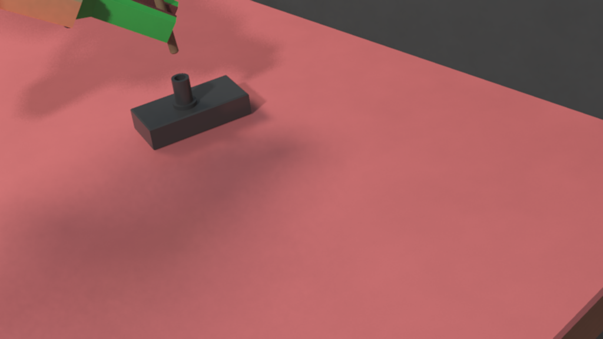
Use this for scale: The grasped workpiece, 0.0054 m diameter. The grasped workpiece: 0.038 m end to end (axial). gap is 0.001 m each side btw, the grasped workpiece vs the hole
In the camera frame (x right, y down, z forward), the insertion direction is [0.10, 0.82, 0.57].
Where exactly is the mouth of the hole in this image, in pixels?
[179, 77]
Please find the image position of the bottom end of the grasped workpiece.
[174, 52]
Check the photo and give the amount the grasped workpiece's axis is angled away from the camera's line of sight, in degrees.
71
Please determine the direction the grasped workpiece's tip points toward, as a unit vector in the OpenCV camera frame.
[0.22, 0.86, 0.46]
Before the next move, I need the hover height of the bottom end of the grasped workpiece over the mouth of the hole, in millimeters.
18.8
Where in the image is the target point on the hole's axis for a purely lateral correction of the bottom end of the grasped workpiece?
[174, 50]
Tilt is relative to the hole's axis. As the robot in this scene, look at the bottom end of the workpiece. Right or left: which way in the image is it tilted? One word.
right
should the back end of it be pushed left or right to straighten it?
right
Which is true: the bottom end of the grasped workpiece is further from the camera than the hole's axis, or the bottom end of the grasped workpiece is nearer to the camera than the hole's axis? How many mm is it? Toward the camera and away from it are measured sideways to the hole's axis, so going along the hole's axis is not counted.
3.2 mm nearer
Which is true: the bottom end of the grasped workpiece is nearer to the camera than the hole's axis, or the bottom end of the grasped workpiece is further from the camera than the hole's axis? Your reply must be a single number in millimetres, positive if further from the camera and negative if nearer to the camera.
-3.2
